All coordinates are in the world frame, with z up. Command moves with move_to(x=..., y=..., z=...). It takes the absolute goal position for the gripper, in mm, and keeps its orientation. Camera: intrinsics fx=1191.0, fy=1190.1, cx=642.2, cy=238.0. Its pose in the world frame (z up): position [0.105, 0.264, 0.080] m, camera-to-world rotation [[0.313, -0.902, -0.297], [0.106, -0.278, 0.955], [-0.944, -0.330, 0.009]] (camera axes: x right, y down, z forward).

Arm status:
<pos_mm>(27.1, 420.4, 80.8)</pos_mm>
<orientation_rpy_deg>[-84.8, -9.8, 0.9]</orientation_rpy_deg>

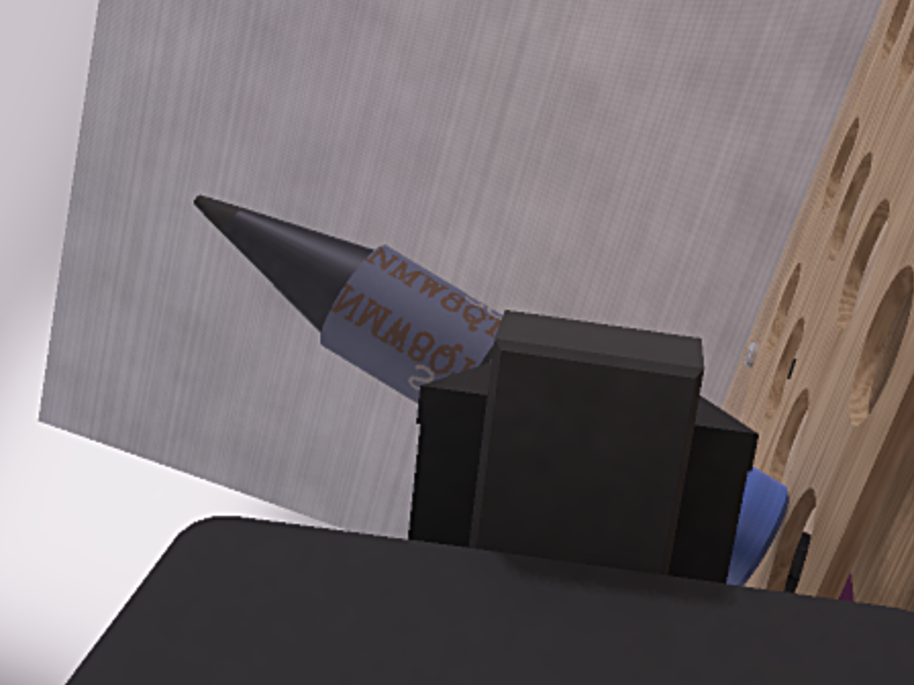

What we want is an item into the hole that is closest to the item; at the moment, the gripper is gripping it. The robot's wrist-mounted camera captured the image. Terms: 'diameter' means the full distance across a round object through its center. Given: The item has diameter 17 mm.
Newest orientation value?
[-84.8, -9.8, 0.9]
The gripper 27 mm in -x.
move_to(x=0.1, y=420.4, z=80.8)
